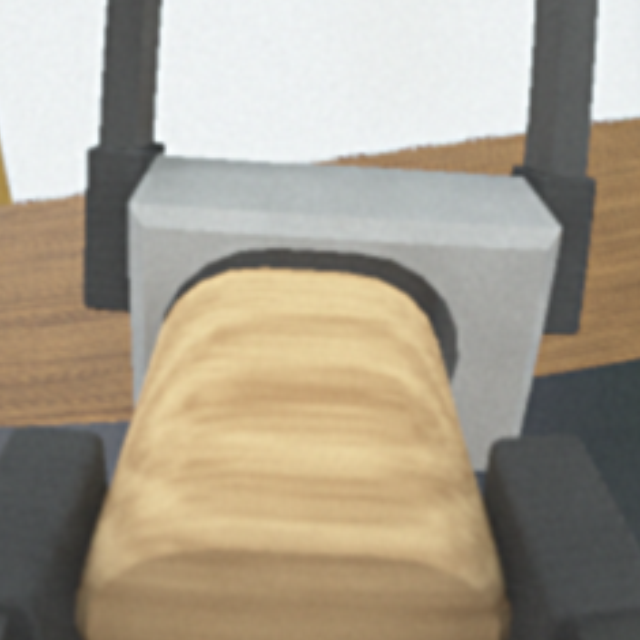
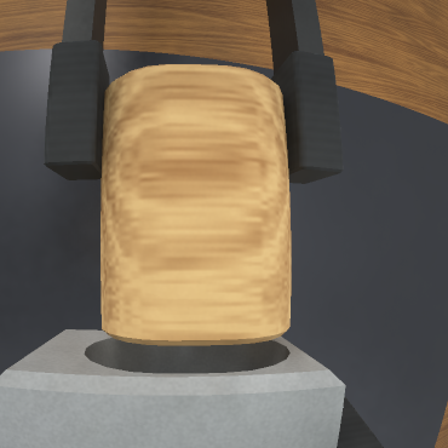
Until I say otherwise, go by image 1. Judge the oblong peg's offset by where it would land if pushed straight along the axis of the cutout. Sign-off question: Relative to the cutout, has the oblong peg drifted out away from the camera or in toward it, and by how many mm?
In toward the camera, 2 mm
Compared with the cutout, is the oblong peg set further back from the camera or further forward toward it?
Further forward
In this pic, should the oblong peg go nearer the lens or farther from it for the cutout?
Farther
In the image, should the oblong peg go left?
No
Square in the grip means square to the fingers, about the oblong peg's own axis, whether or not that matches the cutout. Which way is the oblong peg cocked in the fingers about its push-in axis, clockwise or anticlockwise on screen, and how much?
clockwise, 3°
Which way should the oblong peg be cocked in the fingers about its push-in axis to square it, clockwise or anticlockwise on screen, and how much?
anticlockwise, 3°
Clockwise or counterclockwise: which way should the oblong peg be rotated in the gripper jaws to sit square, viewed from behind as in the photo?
Counterclockwise
